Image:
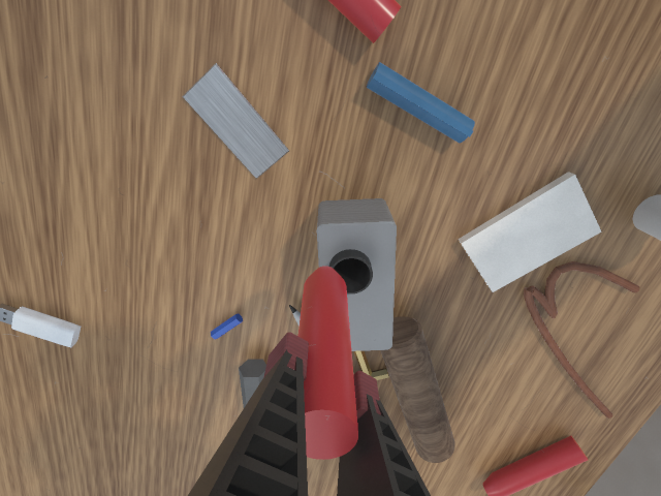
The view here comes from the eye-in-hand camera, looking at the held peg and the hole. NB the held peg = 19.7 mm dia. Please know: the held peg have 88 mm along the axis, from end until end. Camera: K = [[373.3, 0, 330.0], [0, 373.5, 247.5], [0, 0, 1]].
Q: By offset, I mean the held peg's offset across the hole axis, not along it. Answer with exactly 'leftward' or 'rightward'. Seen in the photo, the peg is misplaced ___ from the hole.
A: leftward

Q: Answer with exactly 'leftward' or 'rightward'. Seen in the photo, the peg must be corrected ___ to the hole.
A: rightward

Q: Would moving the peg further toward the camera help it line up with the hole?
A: No
